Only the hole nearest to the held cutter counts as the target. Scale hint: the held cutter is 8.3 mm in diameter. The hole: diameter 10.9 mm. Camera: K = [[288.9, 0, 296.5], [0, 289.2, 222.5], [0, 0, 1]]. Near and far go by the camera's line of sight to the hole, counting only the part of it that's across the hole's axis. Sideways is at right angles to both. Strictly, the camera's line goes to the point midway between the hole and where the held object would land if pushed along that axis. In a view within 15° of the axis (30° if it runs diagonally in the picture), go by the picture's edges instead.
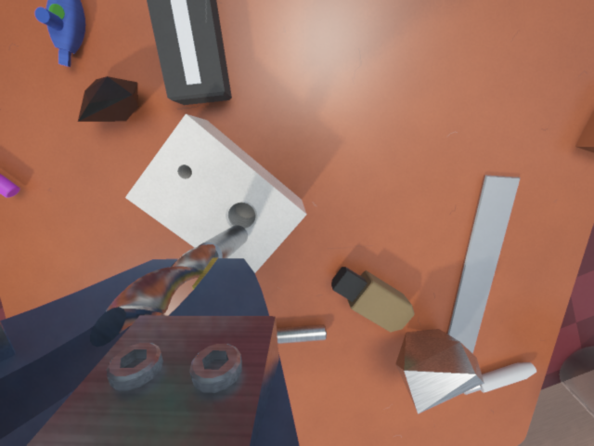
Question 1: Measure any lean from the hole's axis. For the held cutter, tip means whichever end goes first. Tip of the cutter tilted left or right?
Right
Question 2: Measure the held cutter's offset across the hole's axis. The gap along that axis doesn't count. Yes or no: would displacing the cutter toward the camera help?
Yes
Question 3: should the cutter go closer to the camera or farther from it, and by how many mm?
closer to the camera, 7 mm
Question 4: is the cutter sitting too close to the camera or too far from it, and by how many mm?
too far from the camera, 7 mm
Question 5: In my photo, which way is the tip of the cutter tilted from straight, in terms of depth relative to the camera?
Away from the camera
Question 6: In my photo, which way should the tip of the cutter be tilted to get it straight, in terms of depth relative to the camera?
Toward the camera
